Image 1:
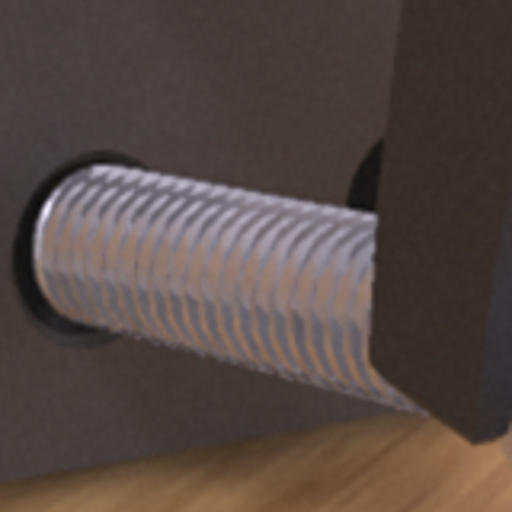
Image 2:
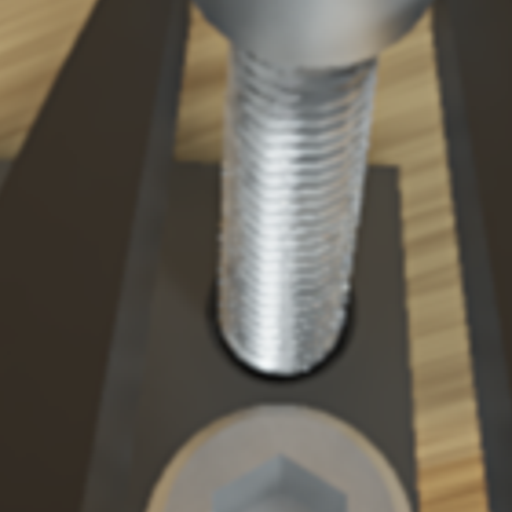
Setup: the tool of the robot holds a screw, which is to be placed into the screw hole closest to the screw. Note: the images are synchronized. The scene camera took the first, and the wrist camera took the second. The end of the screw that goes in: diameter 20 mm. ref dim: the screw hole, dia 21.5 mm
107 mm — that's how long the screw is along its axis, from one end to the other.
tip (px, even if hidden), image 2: (282, 313)
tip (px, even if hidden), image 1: (96, 244)
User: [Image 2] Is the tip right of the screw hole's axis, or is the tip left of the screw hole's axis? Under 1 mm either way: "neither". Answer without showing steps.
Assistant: neither
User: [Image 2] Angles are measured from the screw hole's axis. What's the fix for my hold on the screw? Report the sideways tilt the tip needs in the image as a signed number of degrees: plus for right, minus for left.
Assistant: 2°
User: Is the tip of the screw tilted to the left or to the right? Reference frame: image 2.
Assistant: The tip is tilted to the left.
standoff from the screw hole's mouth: 0.7 mm
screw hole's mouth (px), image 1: (94, 250)
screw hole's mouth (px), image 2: (281, 309)
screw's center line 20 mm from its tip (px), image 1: (195, 266)
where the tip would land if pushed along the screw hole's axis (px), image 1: (93, 243)
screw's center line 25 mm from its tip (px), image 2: (288, 231)
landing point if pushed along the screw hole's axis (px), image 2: (282, 315)
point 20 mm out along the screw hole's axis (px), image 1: (196, 281)
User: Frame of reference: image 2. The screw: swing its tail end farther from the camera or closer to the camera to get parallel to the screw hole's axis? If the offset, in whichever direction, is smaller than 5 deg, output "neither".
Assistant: neither
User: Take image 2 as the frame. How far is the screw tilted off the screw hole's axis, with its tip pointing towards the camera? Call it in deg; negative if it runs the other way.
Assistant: -3
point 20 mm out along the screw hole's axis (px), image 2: (282, 239)
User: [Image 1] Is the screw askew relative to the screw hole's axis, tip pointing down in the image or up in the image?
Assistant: down
